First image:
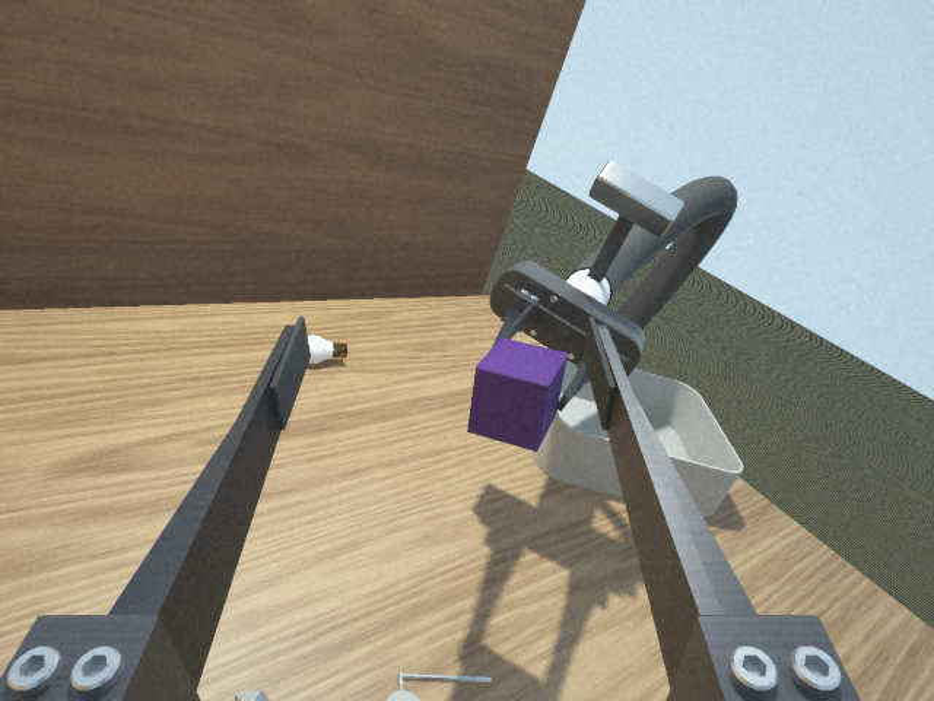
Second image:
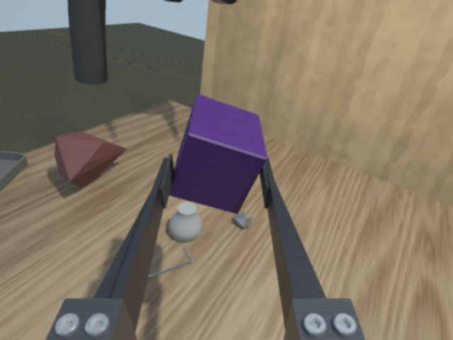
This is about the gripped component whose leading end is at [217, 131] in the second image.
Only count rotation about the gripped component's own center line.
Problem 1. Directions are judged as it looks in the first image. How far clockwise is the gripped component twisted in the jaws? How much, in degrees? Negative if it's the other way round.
-20
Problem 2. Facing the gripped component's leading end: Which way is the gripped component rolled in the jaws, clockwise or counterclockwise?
Counterclockwise
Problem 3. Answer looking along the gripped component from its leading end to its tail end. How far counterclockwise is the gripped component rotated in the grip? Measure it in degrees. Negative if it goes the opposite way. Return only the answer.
20
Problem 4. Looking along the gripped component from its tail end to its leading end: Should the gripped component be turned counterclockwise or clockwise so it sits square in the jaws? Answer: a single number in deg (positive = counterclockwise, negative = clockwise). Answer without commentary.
20
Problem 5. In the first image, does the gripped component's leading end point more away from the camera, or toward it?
Toward
